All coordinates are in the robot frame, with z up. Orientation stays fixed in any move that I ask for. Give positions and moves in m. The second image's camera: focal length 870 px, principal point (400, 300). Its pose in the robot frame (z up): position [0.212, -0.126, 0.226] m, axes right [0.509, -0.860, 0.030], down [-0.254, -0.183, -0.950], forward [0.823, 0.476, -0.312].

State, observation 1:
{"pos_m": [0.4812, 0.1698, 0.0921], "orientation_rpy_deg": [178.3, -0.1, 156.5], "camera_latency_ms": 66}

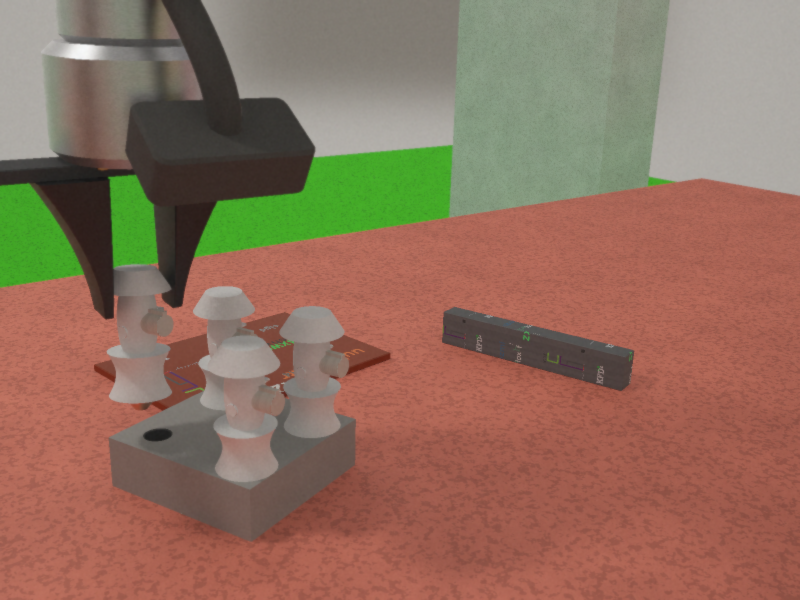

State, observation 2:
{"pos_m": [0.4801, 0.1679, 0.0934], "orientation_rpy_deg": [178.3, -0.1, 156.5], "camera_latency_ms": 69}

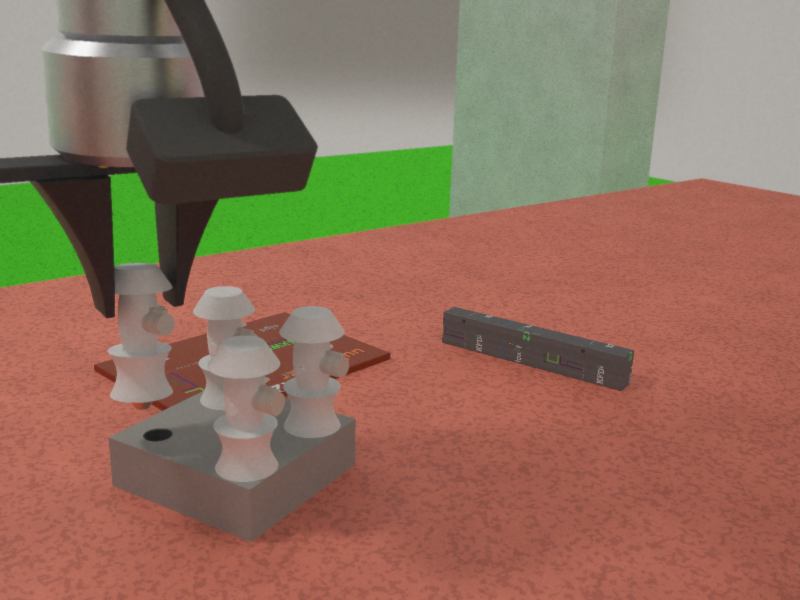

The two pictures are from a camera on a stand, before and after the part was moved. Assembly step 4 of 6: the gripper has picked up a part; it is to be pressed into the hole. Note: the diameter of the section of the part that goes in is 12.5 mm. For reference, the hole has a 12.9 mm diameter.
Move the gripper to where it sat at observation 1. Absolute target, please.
[0.4812, 0.1698, 0.0921]

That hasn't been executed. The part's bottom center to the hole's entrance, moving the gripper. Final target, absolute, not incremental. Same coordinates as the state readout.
[0.4900, 0.1693, 0.0746]

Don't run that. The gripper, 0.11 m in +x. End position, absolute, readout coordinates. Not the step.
[0.5901, 0.1679, 0.0934]
